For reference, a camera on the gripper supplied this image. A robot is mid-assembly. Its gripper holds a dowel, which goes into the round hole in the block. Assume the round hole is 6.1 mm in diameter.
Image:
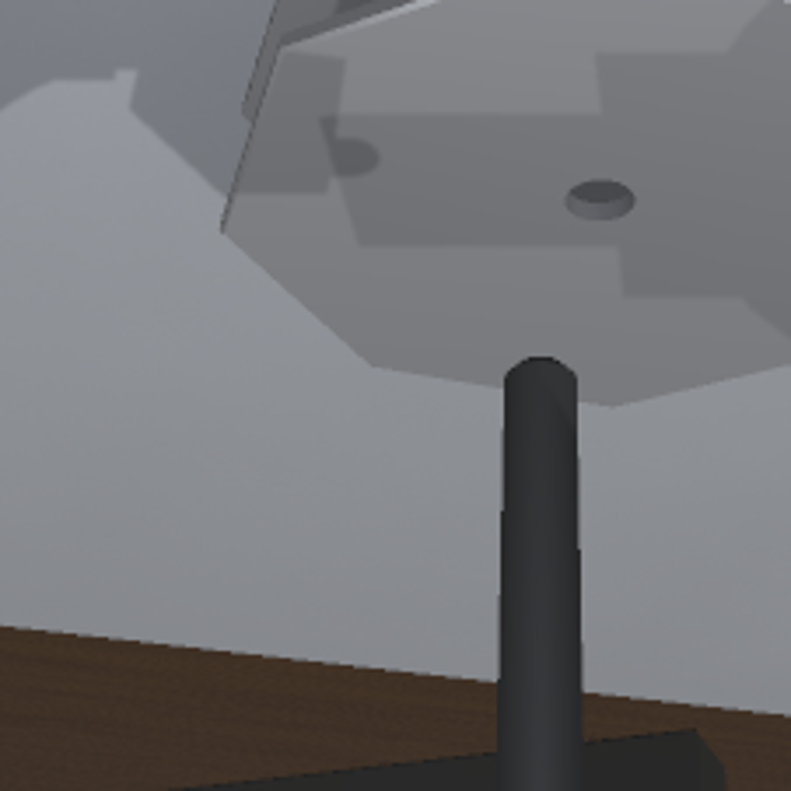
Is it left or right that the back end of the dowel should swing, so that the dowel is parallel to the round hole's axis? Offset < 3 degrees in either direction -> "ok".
ok
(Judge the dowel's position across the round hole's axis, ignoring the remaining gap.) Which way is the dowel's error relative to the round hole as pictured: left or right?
Left
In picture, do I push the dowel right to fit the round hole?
Yes
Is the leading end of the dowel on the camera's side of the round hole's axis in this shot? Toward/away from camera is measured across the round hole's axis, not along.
yes
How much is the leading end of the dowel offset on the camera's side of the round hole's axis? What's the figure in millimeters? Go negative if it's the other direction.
+8
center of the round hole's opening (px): [600, 200]
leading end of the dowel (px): [540, 369]
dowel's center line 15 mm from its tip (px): [540, 582]
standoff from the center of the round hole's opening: 20 mm
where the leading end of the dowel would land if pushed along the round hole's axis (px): [540, 141]
